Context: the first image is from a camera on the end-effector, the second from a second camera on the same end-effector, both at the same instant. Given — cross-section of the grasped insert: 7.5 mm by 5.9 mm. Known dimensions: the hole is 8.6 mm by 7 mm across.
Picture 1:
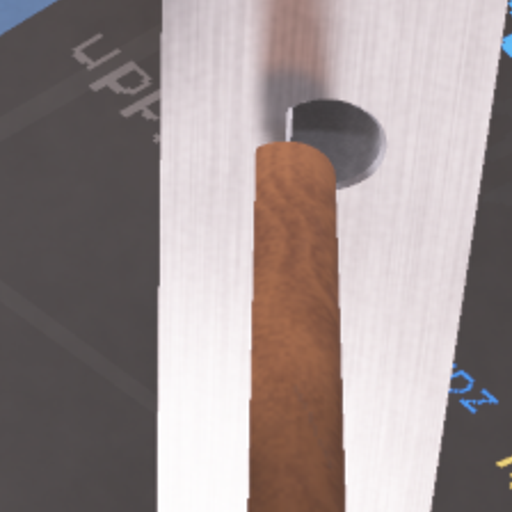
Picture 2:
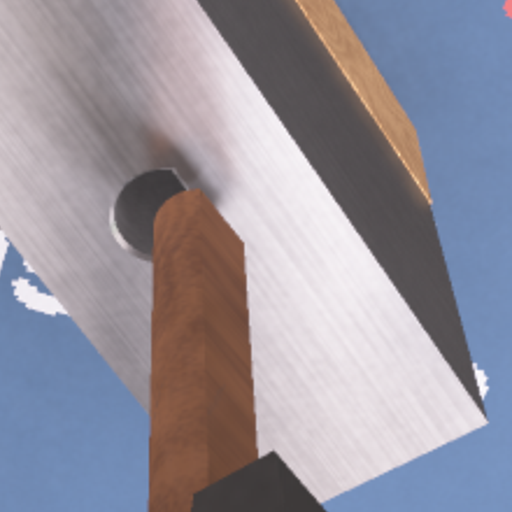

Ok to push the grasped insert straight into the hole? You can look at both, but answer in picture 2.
Not yet. Twist the grasped insert 3° clockwise, as seen from its back end. Move the grasped insert 0.28 cm to the left and 0.13 cm further from the camera. Then slide it straight in.
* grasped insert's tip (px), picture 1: (285, 178)
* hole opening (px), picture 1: (325, 145)
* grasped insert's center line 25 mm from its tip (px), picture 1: (284, 462)
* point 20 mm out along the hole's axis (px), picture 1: (329, 350)
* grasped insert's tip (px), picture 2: (200, 229)
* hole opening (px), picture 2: (165, 216)
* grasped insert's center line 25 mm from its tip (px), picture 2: (205, 433)
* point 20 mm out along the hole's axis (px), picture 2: (167, 368)
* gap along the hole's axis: 0.41 cm
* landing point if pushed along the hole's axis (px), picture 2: (199, 201)
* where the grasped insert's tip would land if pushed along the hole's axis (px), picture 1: (285, 141)
